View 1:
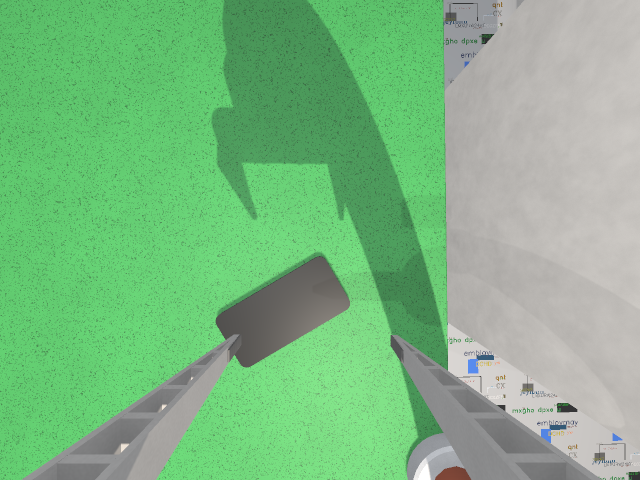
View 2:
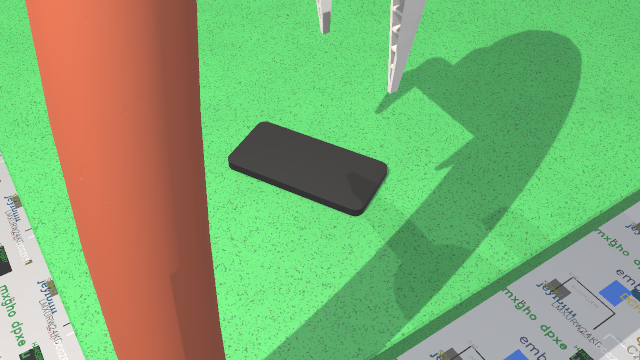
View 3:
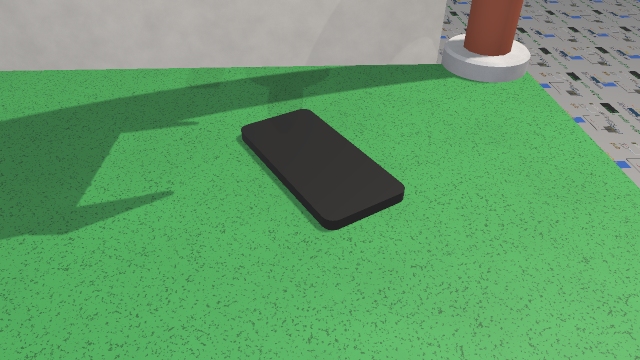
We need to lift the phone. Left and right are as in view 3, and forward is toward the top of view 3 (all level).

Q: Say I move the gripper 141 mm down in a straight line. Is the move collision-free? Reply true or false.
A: false
